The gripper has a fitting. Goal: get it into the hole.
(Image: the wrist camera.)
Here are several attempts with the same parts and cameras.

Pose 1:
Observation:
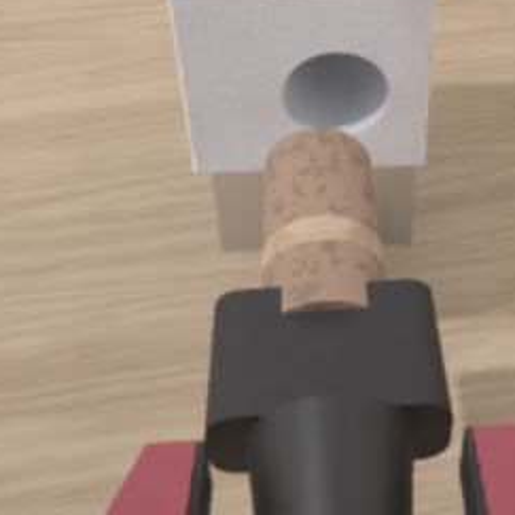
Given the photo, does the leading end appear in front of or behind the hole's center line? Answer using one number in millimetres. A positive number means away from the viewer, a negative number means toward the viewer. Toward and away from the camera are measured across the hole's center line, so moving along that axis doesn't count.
+1.1
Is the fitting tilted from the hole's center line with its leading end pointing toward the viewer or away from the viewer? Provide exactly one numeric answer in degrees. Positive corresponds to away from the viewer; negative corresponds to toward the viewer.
-2
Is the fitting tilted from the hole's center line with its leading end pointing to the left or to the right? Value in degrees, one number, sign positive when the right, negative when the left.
-1
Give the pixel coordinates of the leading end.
x=317, y=163
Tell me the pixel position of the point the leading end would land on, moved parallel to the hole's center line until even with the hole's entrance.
x=317, y=102

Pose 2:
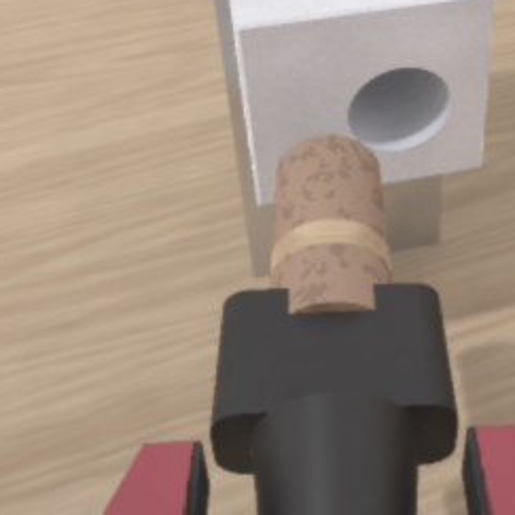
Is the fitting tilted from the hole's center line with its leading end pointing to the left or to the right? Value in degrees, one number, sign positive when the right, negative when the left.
+9
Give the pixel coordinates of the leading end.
x=328, y=171
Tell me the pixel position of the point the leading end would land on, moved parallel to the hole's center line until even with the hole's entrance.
x=316, y=123

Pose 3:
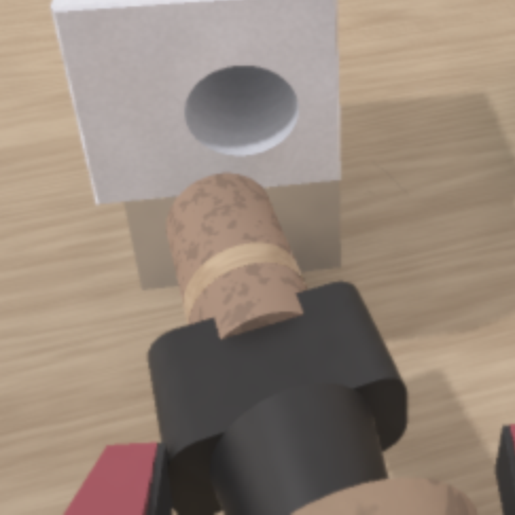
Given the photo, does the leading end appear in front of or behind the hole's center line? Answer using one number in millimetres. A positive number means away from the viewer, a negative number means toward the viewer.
+9.3
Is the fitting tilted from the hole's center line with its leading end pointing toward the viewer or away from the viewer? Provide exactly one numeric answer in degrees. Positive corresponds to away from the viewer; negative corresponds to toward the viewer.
+6
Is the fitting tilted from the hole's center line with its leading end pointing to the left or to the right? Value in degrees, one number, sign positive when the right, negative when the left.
-12
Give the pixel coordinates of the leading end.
x=218, y=214
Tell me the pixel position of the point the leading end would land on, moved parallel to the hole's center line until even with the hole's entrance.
x=218, y=166

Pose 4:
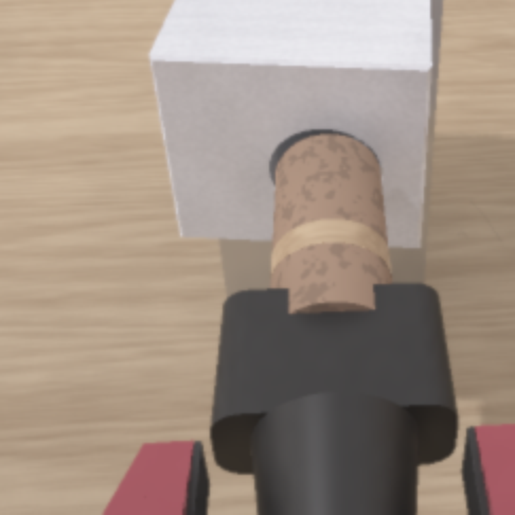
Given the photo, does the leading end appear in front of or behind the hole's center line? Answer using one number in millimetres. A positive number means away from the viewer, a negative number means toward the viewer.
-2.1
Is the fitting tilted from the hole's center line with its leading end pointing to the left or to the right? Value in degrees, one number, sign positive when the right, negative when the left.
-6
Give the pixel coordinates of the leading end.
x=328, y=171
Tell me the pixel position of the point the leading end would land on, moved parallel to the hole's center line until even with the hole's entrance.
x=329, y=161

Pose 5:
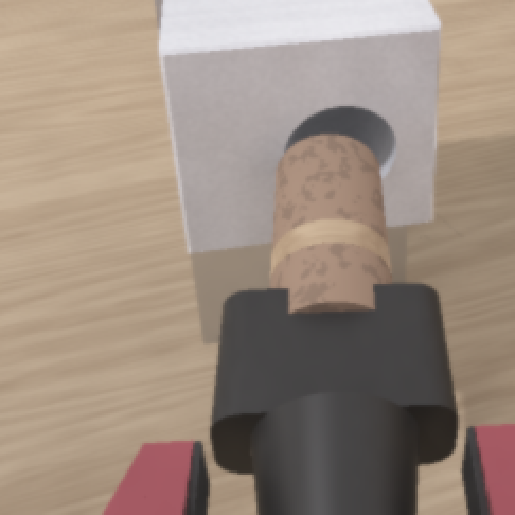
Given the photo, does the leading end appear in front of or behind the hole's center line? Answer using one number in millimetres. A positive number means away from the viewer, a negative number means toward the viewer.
+0.2
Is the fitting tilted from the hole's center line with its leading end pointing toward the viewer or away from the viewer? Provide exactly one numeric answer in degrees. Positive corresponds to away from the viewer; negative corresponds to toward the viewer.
-4
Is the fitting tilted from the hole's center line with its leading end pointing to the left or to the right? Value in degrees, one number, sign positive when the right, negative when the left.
+8
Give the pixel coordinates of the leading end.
x=328, y=171
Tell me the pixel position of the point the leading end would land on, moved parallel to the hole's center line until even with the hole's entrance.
x=325, y=158

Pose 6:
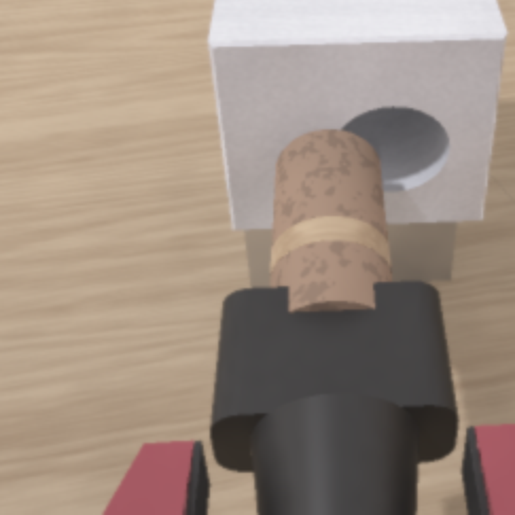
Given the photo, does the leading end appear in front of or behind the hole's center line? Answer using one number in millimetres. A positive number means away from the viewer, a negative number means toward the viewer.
+1.6
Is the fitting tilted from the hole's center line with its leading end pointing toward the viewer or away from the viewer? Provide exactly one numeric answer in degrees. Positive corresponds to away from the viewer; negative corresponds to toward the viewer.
0
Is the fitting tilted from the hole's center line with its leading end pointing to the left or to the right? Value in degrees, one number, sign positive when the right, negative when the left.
0
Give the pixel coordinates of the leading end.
x=328, y=166
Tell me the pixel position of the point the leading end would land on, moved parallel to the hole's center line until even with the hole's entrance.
x=328, y=165

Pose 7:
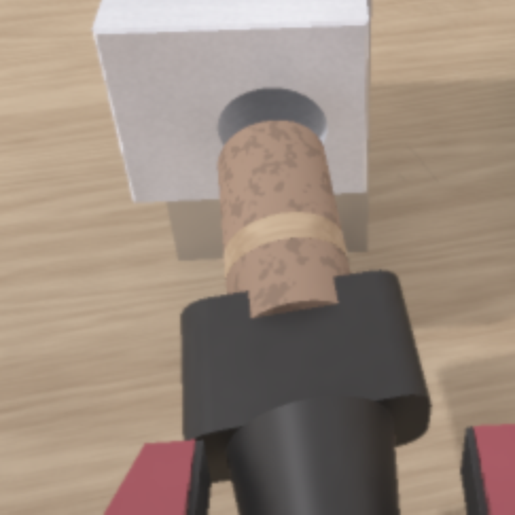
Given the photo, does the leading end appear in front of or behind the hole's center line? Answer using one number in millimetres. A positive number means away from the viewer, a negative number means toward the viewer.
-4.2
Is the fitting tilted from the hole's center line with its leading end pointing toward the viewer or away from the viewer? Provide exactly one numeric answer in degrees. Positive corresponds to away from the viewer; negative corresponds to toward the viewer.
-2
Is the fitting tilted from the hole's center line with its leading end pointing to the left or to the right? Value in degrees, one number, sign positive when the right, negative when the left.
-8
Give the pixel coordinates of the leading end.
x=271, y=156
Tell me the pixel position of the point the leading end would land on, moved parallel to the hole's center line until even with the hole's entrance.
x=273, y=106

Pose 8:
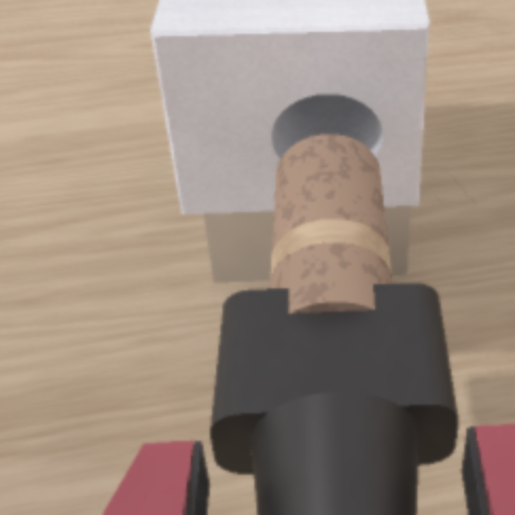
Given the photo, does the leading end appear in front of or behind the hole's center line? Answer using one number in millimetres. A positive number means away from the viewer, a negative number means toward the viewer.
0.0
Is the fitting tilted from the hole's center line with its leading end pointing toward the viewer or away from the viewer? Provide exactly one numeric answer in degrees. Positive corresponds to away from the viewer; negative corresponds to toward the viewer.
0
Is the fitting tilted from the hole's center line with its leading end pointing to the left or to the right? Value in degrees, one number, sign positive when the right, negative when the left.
0
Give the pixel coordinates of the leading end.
x=328, y=171
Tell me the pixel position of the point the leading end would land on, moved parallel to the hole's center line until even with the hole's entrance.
x=327, y=137
